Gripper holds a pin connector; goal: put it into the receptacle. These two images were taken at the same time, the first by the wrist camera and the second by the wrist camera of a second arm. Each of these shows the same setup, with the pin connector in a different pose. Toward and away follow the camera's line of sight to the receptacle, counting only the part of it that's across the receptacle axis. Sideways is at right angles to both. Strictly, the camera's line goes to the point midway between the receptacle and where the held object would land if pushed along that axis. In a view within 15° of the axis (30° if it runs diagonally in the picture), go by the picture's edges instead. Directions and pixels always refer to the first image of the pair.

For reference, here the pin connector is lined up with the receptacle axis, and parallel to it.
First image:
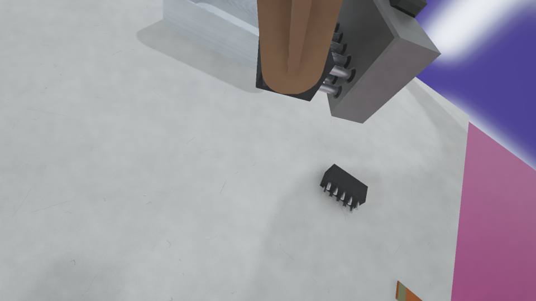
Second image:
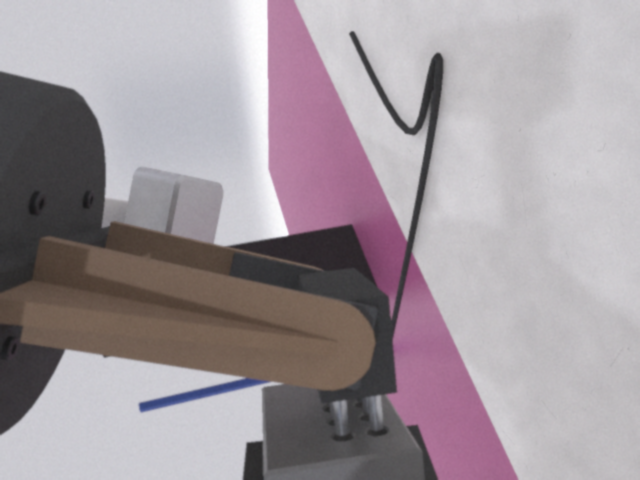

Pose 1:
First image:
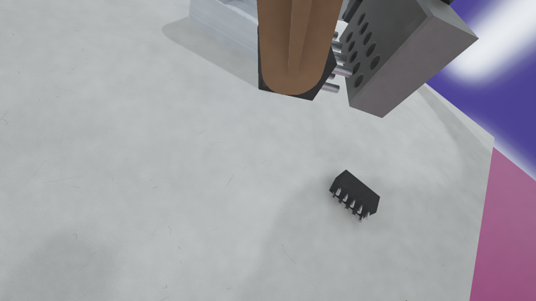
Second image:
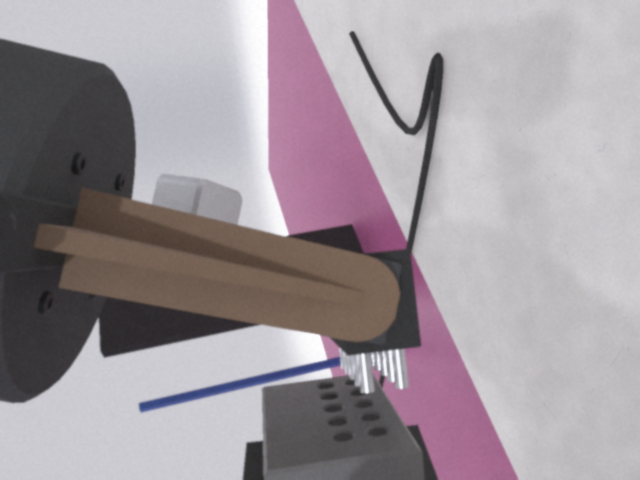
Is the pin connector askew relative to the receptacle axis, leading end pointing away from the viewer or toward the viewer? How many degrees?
Away, 8 degrees

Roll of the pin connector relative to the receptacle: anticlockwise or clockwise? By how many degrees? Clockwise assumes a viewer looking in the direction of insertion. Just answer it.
0 degrees

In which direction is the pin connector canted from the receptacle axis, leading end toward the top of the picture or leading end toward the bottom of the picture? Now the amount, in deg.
Up, 4 degrees

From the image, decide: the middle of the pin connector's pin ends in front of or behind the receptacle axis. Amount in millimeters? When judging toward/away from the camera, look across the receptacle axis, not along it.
Behind, 3 mm

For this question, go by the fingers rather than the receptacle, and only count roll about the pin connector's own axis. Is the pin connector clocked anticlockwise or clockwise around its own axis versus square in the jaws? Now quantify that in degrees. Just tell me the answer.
0 degrees
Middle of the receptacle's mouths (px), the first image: [359, 47]
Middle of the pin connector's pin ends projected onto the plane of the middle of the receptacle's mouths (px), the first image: [349, 61]
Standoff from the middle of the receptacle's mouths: 7 mm

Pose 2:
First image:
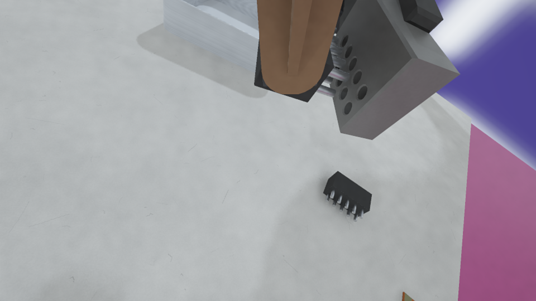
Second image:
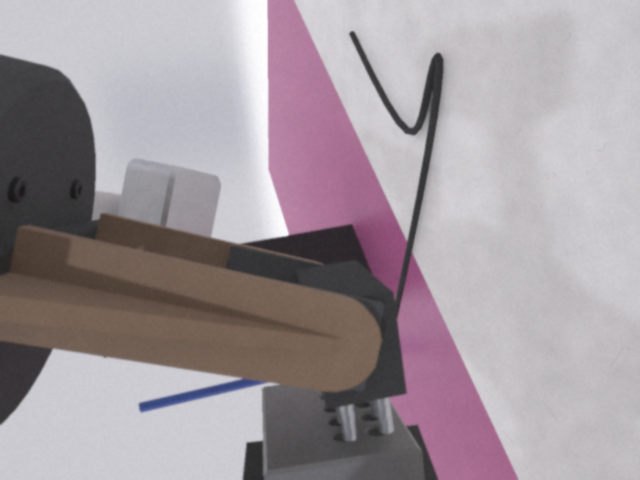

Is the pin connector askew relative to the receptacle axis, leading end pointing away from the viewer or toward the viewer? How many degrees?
0 degrees

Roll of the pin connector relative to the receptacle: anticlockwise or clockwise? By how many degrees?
0 degrees

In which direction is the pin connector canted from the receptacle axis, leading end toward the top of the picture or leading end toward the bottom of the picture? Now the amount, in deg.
Down, 3 degrees

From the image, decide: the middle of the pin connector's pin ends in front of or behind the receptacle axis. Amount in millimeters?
Behind, 7 mm

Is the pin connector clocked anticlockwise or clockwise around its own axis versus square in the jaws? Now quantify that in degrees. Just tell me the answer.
0 degrees
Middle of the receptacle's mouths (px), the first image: [345, 72]
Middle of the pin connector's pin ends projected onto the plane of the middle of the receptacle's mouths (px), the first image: [341, 62]
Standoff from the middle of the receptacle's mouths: 3 mm

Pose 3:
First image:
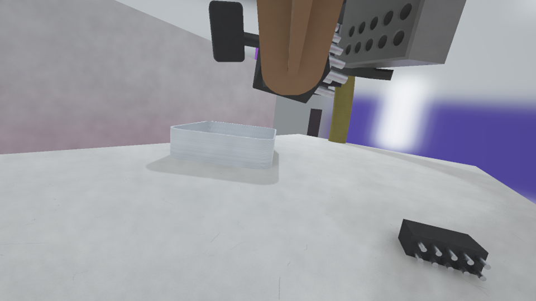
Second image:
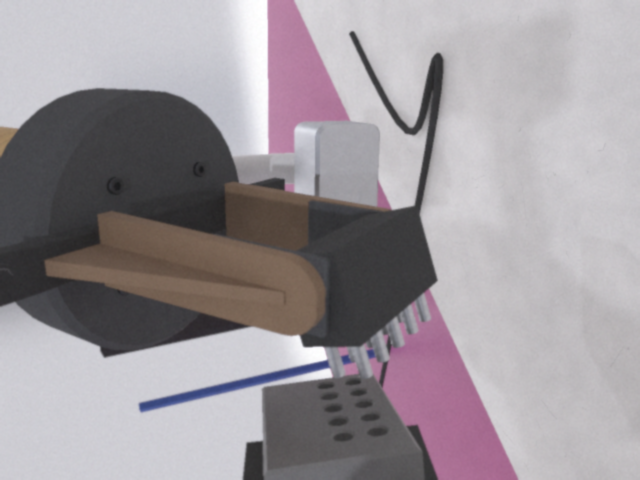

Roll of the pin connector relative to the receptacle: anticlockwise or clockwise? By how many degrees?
Clockwise, 44 degrees

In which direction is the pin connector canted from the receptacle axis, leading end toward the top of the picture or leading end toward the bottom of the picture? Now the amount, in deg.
Down, 11 degrees

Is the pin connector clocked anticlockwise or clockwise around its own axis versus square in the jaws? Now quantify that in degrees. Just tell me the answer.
Clockwise, 5 degrees
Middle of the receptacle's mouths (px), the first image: [370, 34]
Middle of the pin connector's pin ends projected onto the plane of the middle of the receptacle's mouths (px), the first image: [365, 63]
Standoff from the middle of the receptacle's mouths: 14 mm
